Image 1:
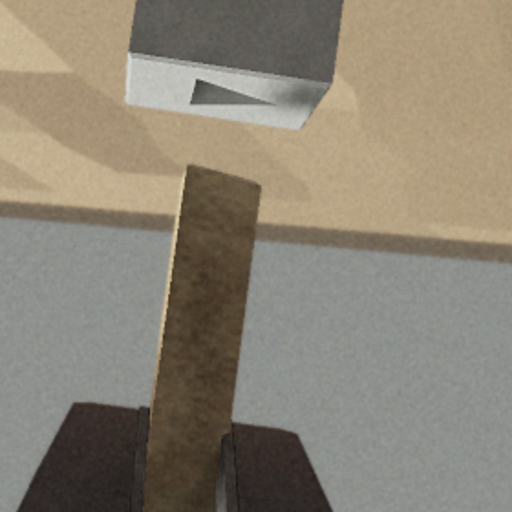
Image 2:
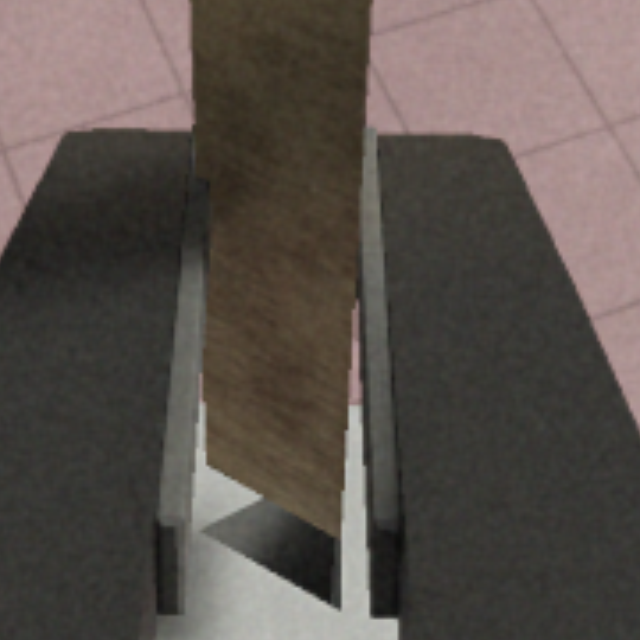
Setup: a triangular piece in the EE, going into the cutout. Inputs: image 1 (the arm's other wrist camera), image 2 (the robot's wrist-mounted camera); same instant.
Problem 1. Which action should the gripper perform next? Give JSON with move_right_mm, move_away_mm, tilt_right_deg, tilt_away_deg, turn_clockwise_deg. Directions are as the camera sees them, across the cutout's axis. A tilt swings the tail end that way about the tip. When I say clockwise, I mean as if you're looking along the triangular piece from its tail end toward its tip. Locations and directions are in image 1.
{"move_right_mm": 0.0, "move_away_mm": 0.0, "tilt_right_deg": 0, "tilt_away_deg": 0, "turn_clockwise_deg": 0}
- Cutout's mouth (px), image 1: (221, 96)
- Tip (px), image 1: (210, 174)
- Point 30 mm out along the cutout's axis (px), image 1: (180, 385)
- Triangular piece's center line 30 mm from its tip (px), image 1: (170, 468)
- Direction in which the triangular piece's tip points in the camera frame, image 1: [0.14, -0.98, 0.12]
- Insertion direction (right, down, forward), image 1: [0.14, -0.98, 0.12]
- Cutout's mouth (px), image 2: (293, 532)
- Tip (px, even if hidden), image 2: (295, 469)
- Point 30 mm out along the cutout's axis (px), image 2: (302, 276)
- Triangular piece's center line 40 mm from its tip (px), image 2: (305, 71)
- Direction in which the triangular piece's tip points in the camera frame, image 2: [0.00, 0.67, 0.74]
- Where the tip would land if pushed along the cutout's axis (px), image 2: (293, 532)
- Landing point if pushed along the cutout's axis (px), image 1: (221, 96)
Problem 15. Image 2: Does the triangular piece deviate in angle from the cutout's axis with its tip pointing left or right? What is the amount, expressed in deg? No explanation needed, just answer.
0°
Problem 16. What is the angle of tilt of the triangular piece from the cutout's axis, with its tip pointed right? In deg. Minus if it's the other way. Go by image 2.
0
